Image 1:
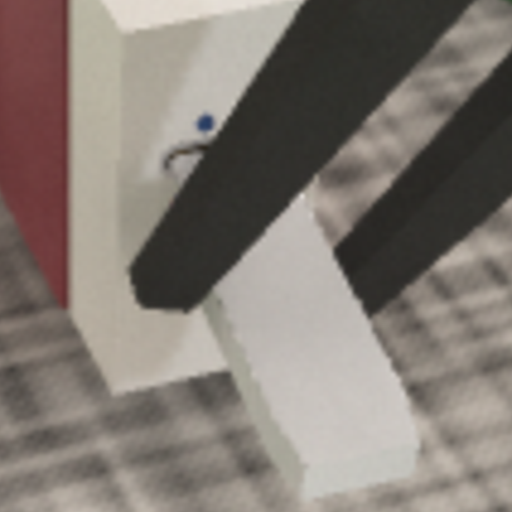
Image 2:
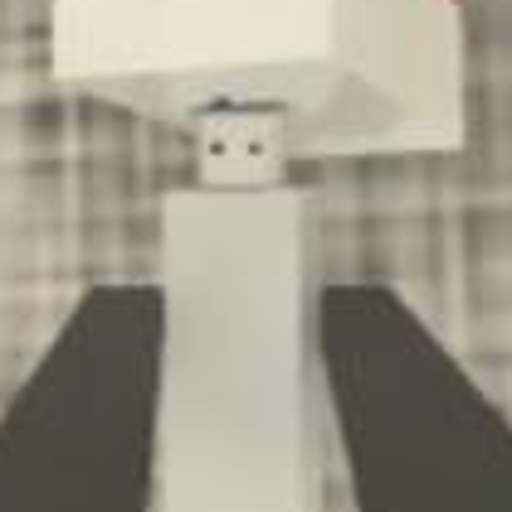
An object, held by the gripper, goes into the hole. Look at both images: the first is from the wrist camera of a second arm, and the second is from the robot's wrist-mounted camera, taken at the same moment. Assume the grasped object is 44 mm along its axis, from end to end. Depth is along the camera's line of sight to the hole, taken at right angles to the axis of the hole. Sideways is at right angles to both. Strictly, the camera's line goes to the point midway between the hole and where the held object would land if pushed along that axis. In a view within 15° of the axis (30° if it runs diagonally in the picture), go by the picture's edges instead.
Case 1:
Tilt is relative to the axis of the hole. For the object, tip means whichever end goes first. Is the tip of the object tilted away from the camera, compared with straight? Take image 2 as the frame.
No
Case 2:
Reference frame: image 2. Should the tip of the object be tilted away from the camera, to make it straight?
Yes
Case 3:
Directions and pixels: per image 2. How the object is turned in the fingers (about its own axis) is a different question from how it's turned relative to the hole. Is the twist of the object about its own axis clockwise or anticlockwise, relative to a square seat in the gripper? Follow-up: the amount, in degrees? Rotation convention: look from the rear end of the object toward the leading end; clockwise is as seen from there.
23 deg anticlockwise
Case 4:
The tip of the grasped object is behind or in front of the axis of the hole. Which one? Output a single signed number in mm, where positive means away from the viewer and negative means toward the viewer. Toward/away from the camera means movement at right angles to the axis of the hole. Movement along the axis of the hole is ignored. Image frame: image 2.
0.0
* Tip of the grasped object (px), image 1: [205, 157]
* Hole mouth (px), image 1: [203, 155]
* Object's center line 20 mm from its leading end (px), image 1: [271, 290]
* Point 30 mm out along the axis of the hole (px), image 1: [319, 333]
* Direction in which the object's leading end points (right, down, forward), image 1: [-0.27, -0.75, 0.61]
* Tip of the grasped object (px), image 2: [240, 111]
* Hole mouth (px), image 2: [238, 107]
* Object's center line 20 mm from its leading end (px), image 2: [241, 335]
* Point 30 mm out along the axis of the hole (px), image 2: [239, 448]
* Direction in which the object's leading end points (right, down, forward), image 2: [0.00, -1.00, 0.02]
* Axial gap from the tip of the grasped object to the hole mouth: 0.4 mm
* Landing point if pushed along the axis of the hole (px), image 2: [240, 107]
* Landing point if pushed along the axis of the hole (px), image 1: [204, 155]
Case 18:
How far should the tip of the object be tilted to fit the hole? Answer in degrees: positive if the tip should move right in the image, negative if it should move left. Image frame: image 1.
-5°
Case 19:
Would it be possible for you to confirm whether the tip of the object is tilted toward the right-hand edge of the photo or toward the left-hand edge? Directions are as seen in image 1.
It is tilted toward the right-hand edge.
